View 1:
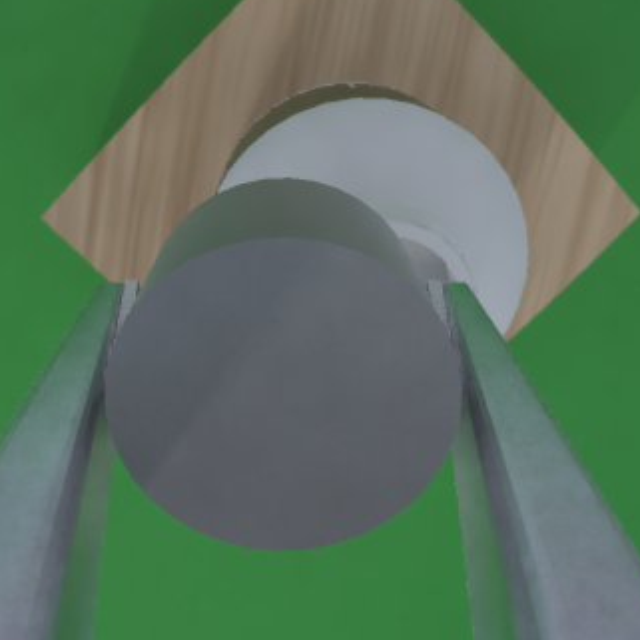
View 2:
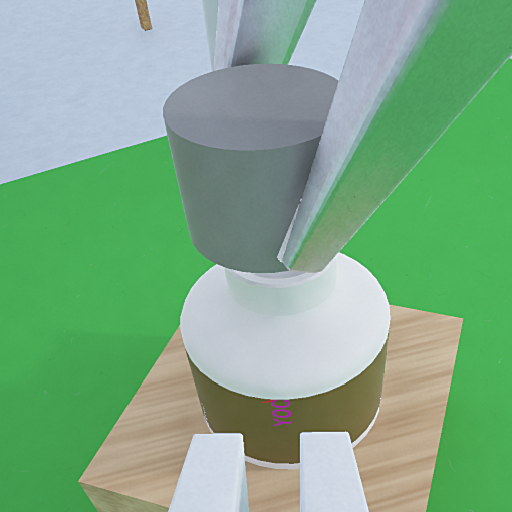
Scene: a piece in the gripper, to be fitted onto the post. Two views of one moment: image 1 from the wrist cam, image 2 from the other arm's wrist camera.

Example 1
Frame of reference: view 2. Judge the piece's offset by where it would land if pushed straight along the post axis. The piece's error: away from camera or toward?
Toward the camera.
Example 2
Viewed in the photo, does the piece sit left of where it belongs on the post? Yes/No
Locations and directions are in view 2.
Yes
